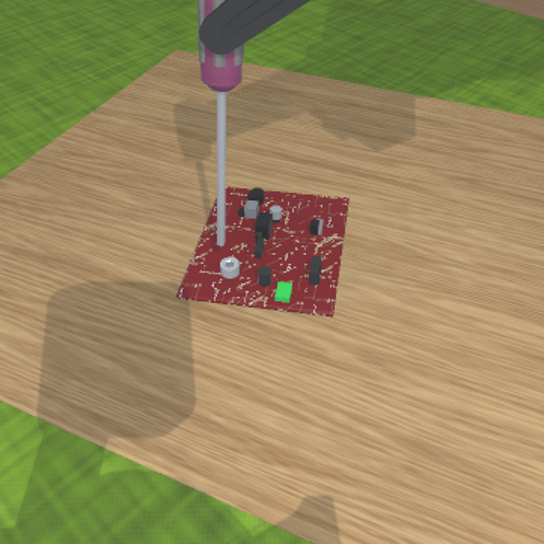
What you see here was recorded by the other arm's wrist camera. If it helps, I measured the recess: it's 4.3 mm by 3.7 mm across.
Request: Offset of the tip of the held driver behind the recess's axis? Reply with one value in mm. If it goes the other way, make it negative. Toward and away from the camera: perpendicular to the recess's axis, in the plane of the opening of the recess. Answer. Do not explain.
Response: 1.1
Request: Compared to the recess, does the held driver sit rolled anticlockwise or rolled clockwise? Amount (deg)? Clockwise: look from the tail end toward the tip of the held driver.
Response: Can't tell exactly from this view: somewhere between 25° clockwise and 42° anticlockwise. I'd look again from closer, or from another side.
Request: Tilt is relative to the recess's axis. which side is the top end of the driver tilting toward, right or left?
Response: right
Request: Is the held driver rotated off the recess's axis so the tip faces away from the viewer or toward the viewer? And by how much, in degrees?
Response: 5° toward
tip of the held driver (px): [221, 244]
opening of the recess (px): [229, 263]
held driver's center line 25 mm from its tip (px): [221, 195]
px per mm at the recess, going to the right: 2.2
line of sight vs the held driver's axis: 54°
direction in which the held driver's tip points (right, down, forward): [-0.07, 0.78, 0.62]
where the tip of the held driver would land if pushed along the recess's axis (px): [223, 262]
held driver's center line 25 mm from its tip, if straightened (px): [215, 198]
